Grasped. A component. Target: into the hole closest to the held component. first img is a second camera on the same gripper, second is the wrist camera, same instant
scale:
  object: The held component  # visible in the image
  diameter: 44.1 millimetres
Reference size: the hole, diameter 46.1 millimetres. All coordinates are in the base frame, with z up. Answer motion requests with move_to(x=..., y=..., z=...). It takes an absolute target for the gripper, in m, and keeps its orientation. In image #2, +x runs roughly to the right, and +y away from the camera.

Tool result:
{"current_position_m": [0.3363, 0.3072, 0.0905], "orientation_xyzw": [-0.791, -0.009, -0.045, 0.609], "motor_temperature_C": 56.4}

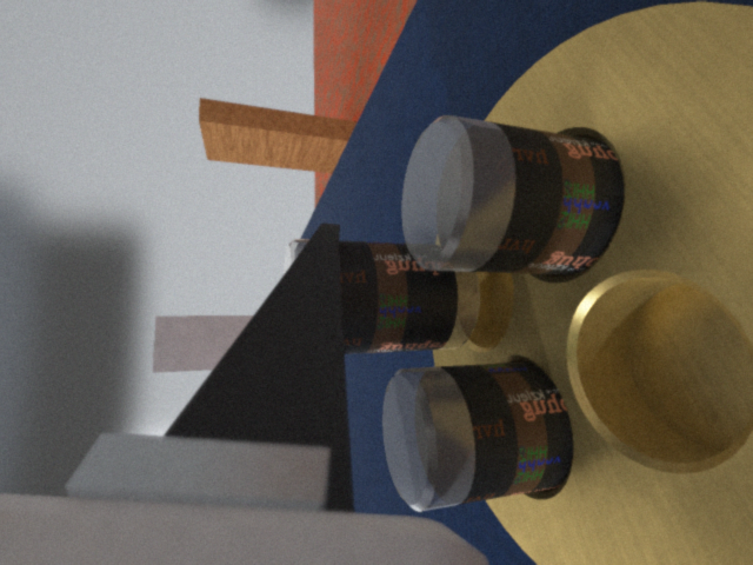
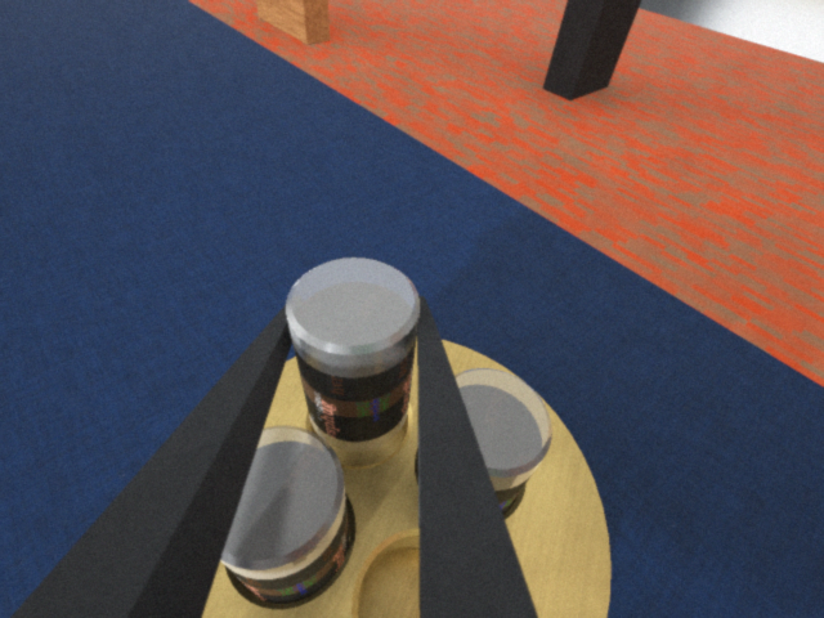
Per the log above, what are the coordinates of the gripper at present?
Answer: [0.3363, 0.3072, 0.0905]
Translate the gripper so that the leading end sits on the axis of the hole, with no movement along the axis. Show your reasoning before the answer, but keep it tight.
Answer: Now at [0.3363, 0.3072, 0.0905]
Move by [0.0002, 0.0012, 0.0000]
x: 0.3363 + 0.0002 = 0.3365
y: 0.3072 + 0.0012 = 0.3084
z: 0.0905 + 0.0000 = 0.0905
Answer: move_to(x=0.3365, y=0.3084, z=0.0905)
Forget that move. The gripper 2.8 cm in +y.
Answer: move_to(x=0.3363, y=0.3352, z=0.0905)
